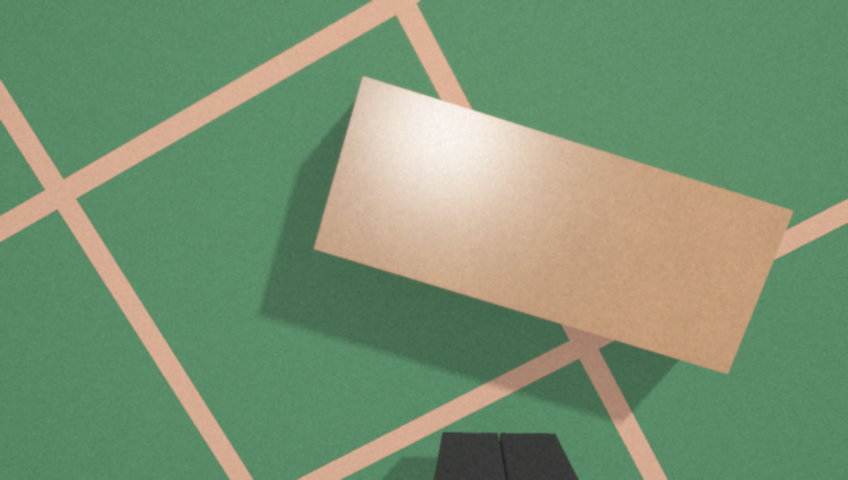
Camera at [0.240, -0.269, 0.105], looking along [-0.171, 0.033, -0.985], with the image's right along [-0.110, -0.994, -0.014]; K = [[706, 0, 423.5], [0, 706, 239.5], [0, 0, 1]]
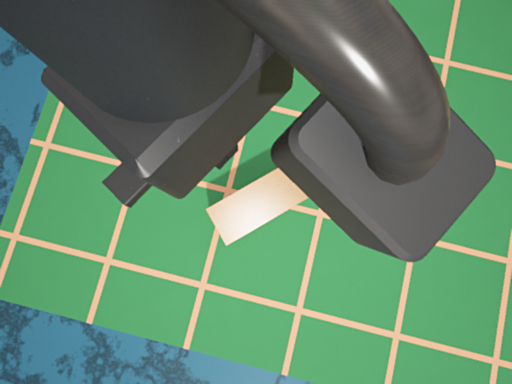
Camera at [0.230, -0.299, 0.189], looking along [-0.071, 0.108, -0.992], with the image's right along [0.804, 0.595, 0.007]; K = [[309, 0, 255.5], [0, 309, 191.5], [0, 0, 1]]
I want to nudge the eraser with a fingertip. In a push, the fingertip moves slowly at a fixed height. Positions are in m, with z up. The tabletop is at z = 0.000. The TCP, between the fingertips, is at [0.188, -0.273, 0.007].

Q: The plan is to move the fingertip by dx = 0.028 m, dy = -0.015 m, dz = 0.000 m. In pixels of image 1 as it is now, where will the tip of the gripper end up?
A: [587, 266]

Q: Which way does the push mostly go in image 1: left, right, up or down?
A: up

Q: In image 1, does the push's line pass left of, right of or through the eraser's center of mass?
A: Right of it

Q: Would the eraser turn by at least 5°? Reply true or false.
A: true
